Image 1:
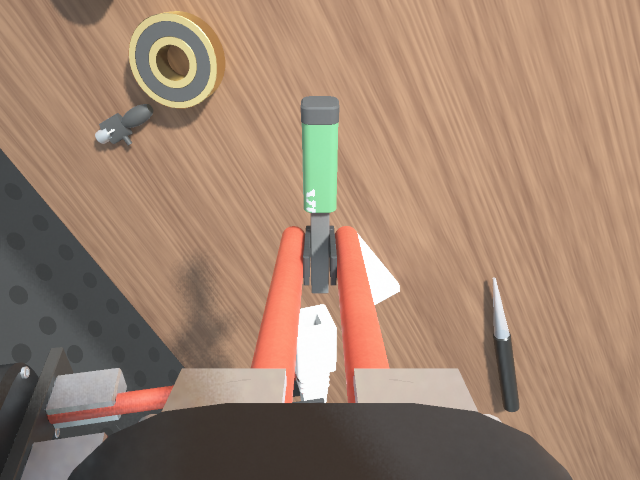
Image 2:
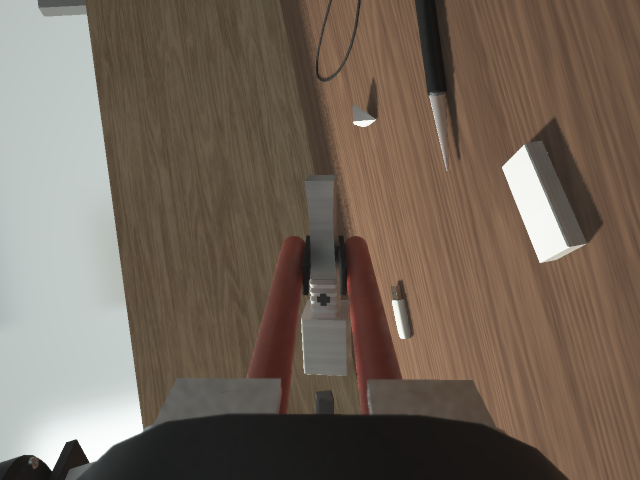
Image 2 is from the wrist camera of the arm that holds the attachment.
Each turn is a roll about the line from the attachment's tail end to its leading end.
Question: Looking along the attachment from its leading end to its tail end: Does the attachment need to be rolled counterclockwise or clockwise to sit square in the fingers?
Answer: clockwise

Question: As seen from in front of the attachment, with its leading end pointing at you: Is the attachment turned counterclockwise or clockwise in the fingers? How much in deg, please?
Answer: counterclockwise, 7°
